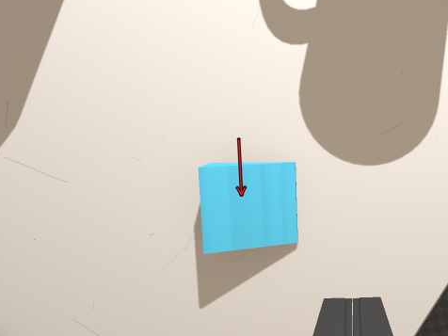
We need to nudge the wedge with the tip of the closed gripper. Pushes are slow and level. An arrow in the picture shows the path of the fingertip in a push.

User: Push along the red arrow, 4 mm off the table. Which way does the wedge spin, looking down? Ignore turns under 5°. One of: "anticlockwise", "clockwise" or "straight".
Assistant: straight
